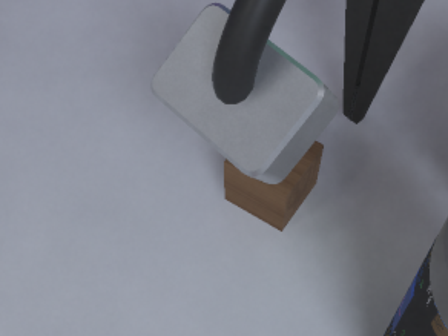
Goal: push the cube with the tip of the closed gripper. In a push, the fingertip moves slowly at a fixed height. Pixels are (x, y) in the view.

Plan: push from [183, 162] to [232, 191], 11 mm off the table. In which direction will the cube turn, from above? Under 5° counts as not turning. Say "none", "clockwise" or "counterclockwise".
counterclockwise
